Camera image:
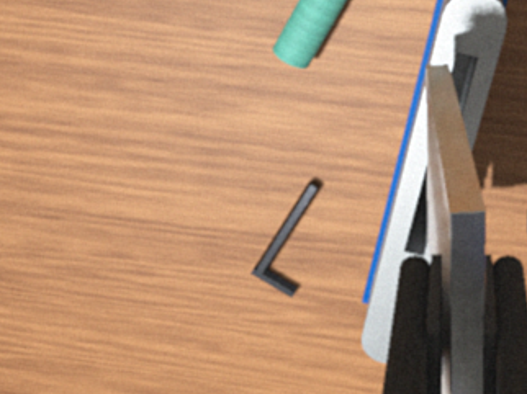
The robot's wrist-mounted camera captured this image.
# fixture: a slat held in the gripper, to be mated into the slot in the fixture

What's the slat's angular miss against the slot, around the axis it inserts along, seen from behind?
14 degrees counterclockwise
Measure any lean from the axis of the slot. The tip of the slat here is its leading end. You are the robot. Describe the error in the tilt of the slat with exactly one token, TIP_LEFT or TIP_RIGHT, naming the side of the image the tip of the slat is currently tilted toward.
TIP_LEFT
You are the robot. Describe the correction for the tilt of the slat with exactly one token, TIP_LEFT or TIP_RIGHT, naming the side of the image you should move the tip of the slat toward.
TIP_RIGHT
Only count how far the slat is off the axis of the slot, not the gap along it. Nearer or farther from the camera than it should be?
nearer
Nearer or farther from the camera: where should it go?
farther
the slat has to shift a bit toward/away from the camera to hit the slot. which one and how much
away, 1.6 mm
